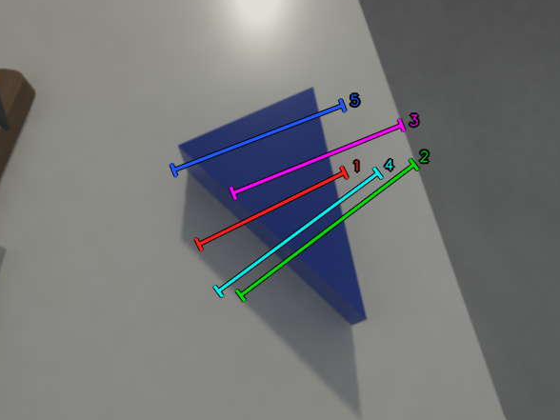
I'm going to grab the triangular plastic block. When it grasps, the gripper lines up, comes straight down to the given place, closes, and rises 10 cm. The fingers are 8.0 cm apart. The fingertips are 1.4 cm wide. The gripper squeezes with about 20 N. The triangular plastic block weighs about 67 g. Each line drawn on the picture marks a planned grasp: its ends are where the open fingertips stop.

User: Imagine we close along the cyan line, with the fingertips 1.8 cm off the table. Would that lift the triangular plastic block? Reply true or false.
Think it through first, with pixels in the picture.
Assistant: Open fingertips: [218, 291] and [377, 173]
Way in: clear.
The fingers overlap it by 0.8 cm from their tips.
Width at the pads: 3.2 cm
Once gripped, the pads press on it about 20° from head-on.
Weight: about 67 g
Center of mass: [280, 187], 2.0 cm horizontally from the middle of where it's gripped
The pads can hold that.
Answer: true
